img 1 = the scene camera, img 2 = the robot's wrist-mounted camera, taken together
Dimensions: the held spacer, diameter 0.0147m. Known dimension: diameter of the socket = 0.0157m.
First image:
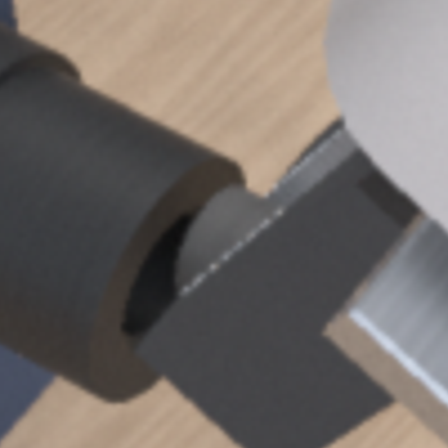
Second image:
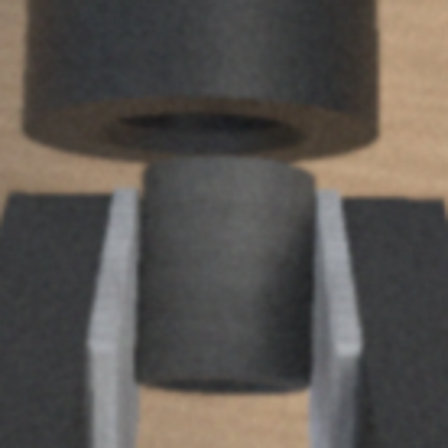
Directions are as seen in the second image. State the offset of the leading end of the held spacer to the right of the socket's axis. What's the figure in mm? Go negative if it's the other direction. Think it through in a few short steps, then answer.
Leading end at (229, 176), socket at (200, 135)
Gap along the axis ≈ 5.0 mm
Pushed straight in, it lands at (230, 117)
Its miss has a component of 28.8 px right
Scale that way ≈ 11.55 px/mm
Offset = 28.8 / 11.55 = 2.5 mm
=> 2.5

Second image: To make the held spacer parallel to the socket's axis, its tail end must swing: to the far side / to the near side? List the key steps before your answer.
If it were straight, the held spacer would be seen about 80° from end-on
It's seen about 78° from end-on
Its tail end leans 80 - 78 = 2° to the near side, so its leading end points to the far side
=> far side

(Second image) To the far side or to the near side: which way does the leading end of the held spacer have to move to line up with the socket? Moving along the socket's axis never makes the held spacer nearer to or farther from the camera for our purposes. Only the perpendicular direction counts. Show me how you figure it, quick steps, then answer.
The second image: leading end at (229, 176), socket at (200, 135)
The first image: leading end at (214, 244), socket at (170, 281)
Let g be the gap along the axis, d the offset away from the second image's camera, and s the offset to the right in the second image
s ≈ 2.5 mm
In the second image it looks 3.4 mm out along the axis: 0.98 g + 0.19 d = 3.4
In the first image it looks -6.1 mm across the axis (down is positive): 0.5 d - 0.86 s = -6.1
Solving: g = 5.0 mm, d = -7.9 mm
=> far side
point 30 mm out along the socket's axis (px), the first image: (387, 395)
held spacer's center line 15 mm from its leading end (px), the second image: (222, 358)
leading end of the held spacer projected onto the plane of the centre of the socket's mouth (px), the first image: (178, 225)

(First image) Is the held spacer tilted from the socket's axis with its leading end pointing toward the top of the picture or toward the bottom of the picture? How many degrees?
0 deg
